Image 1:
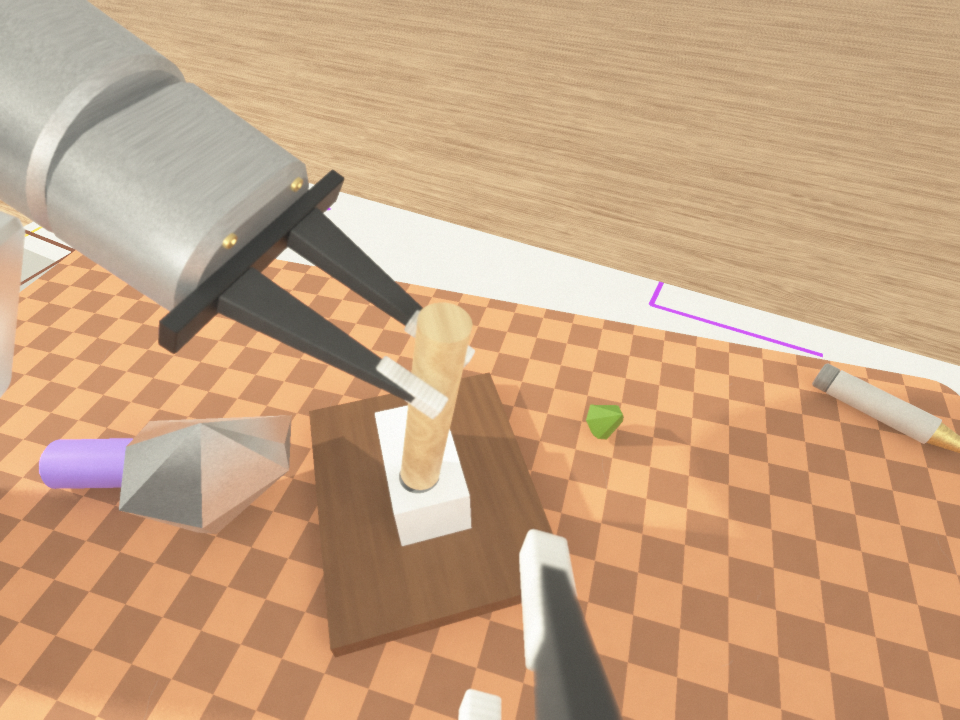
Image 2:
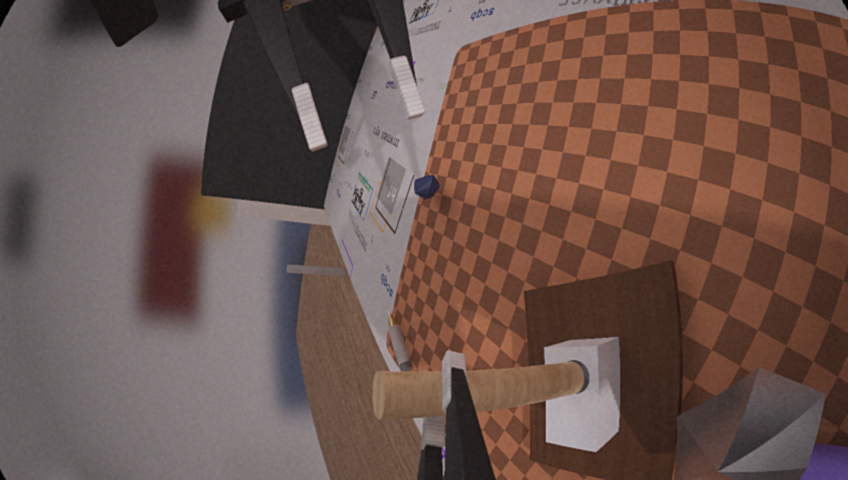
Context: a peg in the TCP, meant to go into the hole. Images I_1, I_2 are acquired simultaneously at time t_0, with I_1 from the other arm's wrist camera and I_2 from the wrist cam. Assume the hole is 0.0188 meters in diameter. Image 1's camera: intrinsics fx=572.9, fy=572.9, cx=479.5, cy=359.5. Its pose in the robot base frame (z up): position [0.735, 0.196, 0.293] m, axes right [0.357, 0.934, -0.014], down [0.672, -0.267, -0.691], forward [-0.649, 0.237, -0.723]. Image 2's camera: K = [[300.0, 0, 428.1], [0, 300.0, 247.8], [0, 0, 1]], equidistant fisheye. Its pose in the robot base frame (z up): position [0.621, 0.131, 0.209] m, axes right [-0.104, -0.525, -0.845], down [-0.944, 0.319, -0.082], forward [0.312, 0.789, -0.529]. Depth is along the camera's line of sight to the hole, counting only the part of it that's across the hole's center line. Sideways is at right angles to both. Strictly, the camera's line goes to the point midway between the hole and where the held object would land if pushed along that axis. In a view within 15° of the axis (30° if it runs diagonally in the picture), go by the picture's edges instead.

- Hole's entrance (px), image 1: [419, 475]
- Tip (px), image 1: [420, 471]
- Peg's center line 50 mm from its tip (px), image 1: [430, 409]
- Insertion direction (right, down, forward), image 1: [0.01, 0.69, 0.72]
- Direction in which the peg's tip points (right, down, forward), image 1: [-0.16, 0.63, 0.76]
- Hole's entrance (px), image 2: [574, 377]
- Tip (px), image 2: [570, 378]
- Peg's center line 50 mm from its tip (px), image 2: [493, 389]
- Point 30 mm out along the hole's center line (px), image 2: [540, 392]
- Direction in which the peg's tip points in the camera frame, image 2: [0.92, 0.15, 0.37]
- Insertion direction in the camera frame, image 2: [0.84, 0.08, 0.53]
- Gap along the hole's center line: 2.7 mm
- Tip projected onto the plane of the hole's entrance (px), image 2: [573, 376]
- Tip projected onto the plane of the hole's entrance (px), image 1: [420, 475]

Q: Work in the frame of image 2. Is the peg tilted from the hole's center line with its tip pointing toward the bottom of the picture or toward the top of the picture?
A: Down

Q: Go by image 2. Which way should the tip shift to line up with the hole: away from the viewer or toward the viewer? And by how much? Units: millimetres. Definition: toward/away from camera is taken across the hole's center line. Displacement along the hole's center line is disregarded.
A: Toward, 0.4 mm

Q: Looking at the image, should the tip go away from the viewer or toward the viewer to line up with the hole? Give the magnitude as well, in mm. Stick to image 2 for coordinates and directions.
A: Toward, 0.4 mm

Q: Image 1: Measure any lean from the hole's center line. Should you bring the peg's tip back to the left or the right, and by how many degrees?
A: The right, 9°
